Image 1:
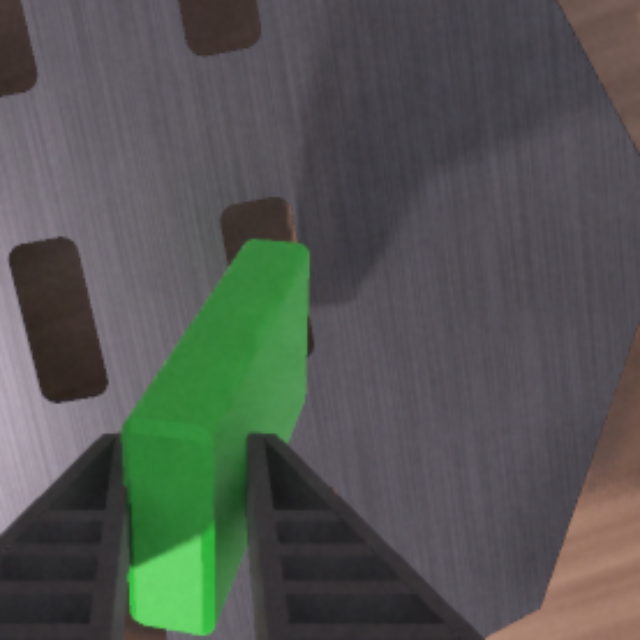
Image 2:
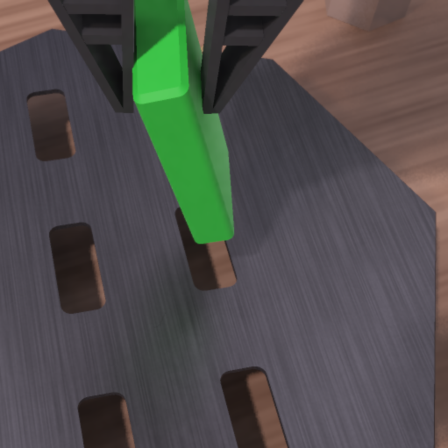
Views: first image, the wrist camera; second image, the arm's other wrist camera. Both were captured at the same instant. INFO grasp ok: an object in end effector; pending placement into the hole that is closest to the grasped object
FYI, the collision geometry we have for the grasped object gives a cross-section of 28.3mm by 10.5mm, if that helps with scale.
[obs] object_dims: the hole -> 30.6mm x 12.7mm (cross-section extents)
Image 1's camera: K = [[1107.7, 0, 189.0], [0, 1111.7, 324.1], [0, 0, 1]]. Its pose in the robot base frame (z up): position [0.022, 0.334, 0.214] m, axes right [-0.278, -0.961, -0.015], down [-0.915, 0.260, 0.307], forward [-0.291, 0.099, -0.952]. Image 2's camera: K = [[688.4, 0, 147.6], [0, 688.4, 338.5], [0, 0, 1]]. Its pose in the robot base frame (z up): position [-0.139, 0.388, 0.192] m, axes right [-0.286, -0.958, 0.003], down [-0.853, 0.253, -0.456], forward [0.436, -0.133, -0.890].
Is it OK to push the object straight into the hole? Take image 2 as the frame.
Not yet. Swing the object's back end 14° right and 10° away from the camera, pivoting on its tip. Twist it 11° counterclockwise, as seen from its back end. Then guide it straight in.
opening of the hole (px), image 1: (267, 284)
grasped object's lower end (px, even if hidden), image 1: (276, 322)
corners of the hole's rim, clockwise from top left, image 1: (217, 207), (289, 193), (316, 357), (247, 370)
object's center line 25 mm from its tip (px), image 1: (238, 396)
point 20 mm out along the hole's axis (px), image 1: (274, 318)
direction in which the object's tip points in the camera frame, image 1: [0.28, -0.41, 0.87]
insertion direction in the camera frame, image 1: [0.01, -0.31, 0.95]
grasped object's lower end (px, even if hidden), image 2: (212, 196)
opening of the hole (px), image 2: (205, 245)
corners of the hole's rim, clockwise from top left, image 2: (172, 207), (213, 200), (239, 285), (195, 292)
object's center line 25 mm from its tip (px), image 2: (193, 140)
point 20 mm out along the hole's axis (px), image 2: (210, 201)
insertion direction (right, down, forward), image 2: [0.00, 0.46, 0.89]
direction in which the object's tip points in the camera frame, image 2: [0.26, 0.33, 0.91]
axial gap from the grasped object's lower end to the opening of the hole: 22.3 mm
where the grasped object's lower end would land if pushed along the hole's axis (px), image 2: (205, 244)
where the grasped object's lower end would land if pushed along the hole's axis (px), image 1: (268, 284)
